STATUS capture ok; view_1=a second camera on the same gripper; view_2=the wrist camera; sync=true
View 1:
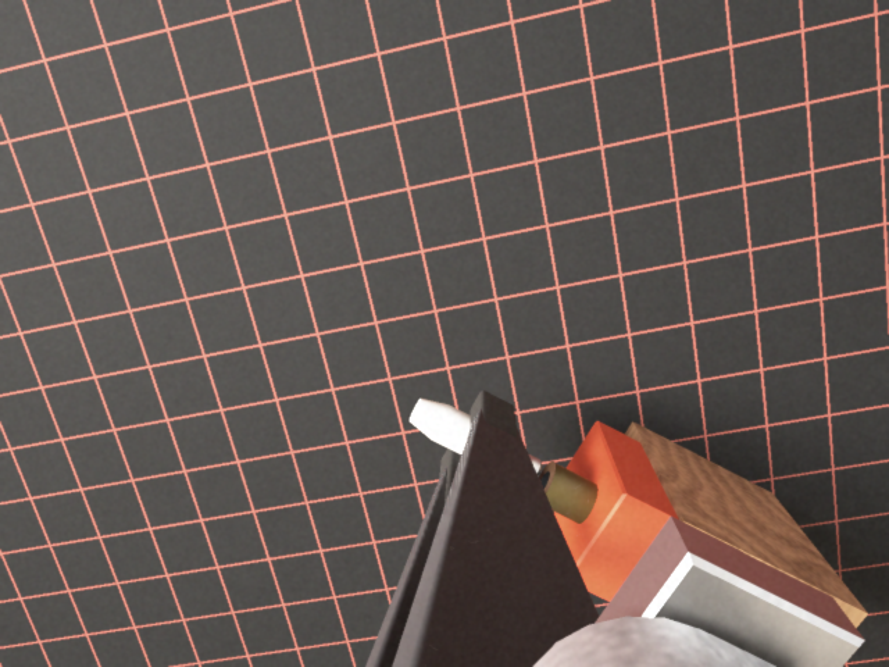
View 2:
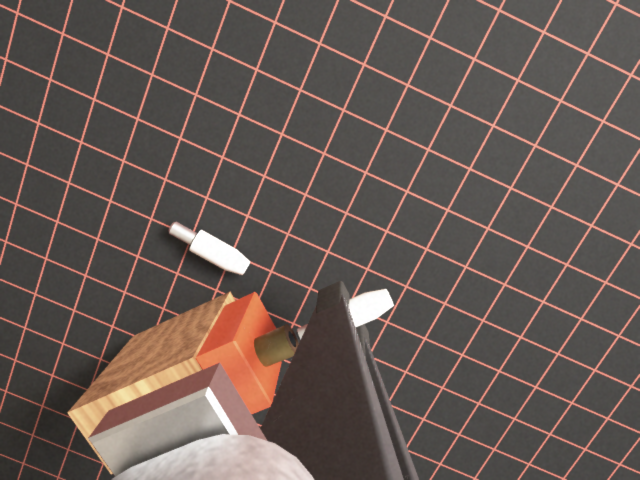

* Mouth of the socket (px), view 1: (543, 482)
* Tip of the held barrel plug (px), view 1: (538, 471)
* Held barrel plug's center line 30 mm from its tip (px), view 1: (430, 417)
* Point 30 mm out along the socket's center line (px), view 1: (435, 428)
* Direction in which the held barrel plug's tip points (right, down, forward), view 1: [0.89, 0.45, 0.08]
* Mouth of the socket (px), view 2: (292, 339)
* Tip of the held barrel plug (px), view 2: (299, 336)
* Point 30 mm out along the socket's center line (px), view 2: (371, 304)
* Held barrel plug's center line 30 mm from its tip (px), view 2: (377, 302)
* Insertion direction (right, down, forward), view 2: [-0.89, 0.41, 0.17]
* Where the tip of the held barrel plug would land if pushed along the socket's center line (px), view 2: (294, 338)
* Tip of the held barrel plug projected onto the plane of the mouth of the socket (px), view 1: (545, 474)

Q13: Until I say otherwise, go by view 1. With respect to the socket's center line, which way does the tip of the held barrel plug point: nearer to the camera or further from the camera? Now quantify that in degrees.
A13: 0 deg

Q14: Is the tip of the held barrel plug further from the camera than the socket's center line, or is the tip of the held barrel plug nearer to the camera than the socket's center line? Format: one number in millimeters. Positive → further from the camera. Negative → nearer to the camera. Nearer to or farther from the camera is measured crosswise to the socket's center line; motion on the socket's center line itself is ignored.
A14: 2

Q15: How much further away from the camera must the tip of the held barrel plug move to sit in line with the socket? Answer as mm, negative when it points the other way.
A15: -2
